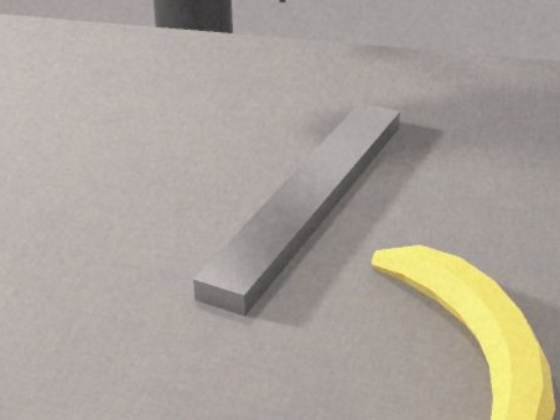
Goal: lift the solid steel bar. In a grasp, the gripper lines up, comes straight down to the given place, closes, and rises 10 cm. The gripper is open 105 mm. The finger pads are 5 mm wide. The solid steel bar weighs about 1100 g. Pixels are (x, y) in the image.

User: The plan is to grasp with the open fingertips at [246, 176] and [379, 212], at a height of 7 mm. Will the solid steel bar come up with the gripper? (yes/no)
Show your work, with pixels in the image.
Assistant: Way in: clear.
The fingers overlap it by 9 mm from their tips.
Width at the pads: 34 mm
Once gripped, the pads press on it head-on.
Weight: about 1100 g
Center of mass: [311, 193], 2 mm horizontally from the middle of where it's gripped
The pads can hold that.
Answer: yes
